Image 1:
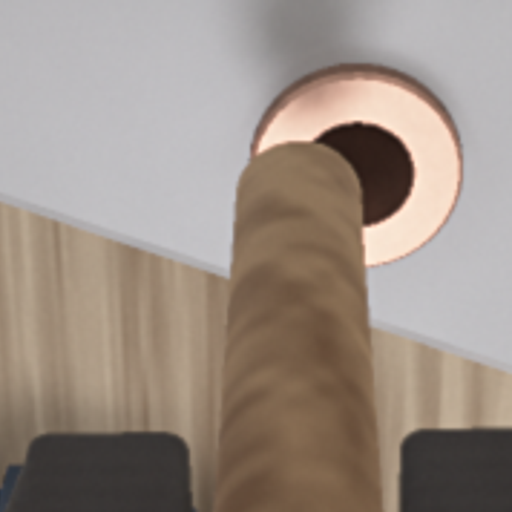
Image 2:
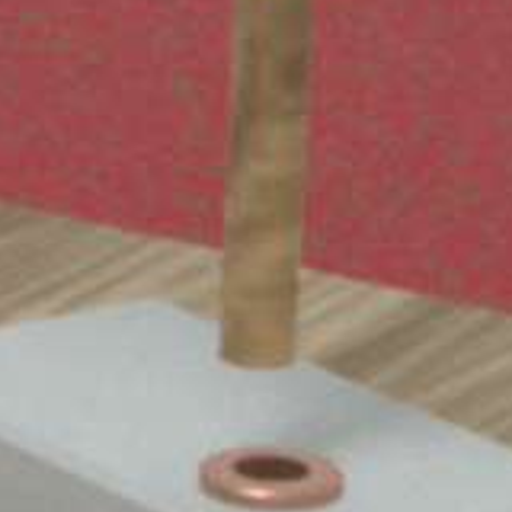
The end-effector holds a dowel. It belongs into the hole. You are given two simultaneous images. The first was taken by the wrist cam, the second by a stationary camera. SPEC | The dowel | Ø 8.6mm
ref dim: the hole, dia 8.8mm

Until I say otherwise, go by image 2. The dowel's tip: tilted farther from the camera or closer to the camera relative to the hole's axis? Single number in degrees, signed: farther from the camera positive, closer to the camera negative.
0

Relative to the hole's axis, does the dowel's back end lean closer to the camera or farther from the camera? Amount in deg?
0°

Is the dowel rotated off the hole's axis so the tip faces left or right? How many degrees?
0°

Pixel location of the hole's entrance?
(271, 468)

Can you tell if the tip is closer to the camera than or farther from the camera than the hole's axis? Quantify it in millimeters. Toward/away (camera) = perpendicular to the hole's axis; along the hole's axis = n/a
5.2 mm farther

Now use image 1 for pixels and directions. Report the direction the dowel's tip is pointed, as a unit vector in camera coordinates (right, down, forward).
[-0.01, -0.53, 0.85]

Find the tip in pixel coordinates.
(298, 198)

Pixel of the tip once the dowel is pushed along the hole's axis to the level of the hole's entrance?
(298, 131)

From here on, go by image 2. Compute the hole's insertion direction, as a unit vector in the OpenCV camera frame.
[0.01, 0.96, 0.26]

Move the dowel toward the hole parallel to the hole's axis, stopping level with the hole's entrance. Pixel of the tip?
(252, 452)

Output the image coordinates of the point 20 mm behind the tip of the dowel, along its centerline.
(264, 189)

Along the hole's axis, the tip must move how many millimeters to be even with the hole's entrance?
11.3 mm

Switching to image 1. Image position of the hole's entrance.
(356, 175)

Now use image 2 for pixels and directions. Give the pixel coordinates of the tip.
(256, 357)

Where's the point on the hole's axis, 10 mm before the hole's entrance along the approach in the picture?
(275, 384)

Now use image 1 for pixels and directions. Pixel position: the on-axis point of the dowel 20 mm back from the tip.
(298, 346)

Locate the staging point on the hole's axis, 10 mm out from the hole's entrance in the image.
(360, 236)

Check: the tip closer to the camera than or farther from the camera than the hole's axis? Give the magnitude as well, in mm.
3.7 mm closer

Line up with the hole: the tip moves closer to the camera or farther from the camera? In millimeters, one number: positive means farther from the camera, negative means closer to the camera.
3.7
